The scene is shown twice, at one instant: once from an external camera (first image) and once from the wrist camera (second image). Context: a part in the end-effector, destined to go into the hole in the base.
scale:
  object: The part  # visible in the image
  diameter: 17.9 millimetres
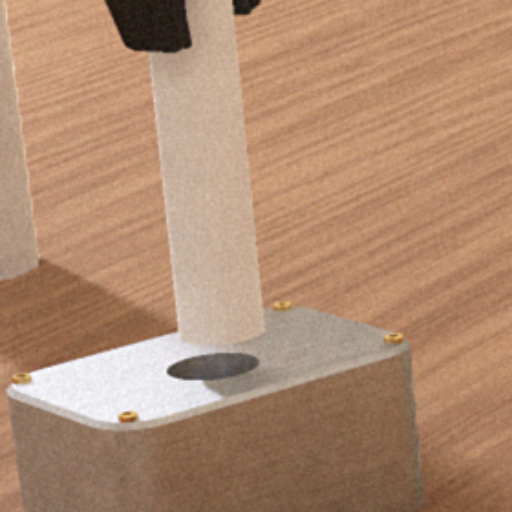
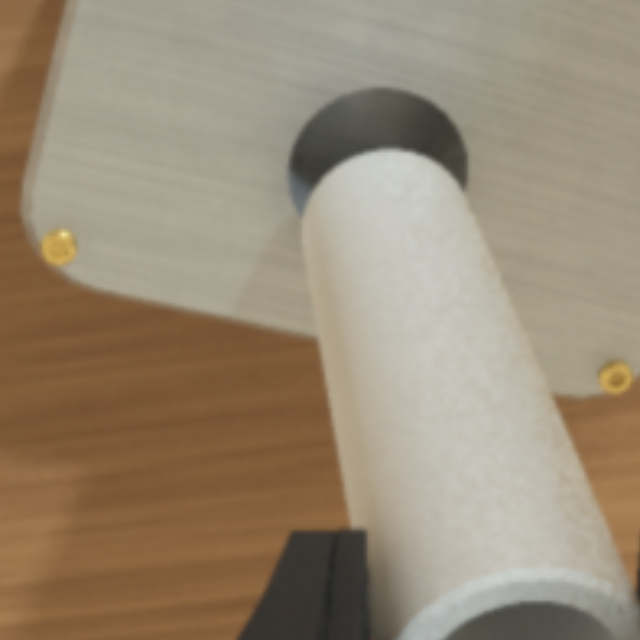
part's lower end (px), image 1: (222, 333)
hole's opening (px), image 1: (213, 366)
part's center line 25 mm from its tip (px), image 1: (210, 217)
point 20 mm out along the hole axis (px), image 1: (202, 275)
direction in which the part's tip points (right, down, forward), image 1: [0.05, 0.95, 0.32]
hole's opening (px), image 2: (378, 173)
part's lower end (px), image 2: (386, 229)
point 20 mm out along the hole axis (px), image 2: (398, 245)
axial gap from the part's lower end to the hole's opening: 7.7 mm
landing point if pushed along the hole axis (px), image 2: (379, 202)
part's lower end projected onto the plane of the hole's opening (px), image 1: (226, 368)
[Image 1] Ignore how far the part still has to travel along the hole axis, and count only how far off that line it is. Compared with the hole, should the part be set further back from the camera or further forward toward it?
Further back
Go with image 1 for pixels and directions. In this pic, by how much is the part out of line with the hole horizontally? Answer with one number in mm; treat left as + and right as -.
-2.7 mm
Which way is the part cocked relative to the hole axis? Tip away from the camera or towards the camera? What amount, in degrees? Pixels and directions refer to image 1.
1° towards
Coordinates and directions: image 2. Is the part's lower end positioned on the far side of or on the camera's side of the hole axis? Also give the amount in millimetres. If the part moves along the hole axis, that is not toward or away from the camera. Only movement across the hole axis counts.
3.4 mm to the far side
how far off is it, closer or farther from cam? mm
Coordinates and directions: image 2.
farther, 3.4 mm
